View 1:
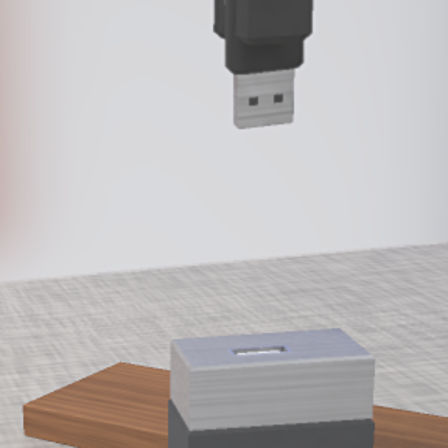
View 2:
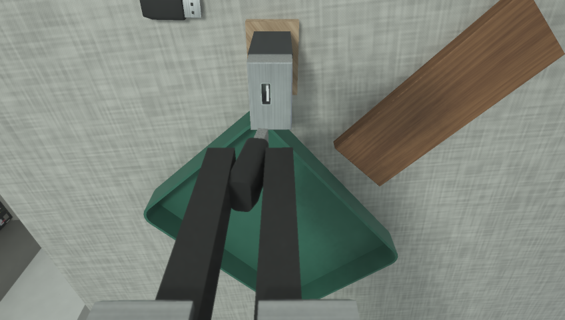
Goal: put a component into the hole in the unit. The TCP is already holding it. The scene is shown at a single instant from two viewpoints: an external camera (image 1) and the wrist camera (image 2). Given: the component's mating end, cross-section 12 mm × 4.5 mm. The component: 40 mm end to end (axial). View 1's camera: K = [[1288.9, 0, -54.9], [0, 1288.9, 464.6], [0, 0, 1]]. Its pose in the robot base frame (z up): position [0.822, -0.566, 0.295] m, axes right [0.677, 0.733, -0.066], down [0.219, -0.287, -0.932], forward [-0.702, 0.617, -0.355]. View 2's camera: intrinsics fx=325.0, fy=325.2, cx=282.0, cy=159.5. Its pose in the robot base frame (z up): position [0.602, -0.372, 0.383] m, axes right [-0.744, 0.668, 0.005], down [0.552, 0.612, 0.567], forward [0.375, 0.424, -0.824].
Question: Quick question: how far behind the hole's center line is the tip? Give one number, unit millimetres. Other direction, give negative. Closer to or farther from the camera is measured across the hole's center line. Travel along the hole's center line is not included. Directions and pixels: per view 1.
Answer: +1
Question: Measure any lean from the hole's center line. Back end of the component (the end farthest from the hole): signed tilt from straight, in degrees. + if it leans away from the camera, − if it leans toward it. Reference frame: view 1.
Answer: -8.9°
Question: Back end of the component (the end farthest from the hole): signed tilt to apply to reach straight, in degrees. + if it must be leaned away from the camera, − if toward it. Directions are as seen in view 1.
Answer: 8.9°
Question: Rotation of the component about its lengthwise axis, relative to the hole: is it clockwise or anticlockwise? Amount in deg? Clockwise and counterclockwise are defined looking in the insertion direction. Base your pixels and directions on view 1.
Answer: 0.0 deg
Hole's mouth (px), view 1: (259, 350)
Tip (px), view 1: (263, 123)
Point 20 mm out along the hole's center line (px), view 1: (261, 264)
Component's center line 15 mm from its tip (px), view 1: (263, 52)
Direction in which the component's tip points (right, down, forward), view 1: [0.11, 0.87, 0.49]
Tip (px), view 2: (263, 140)
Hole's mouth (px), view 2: (265, 94)
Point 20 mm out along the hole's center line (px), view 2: (264, 109)
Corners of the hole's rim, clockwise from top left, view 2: (261, 83), (269, 83), (270, 104), (262, 104)
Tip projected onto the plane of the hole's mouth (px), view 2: (267, 94)
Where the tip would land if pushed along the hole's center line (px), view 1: (258, 349)
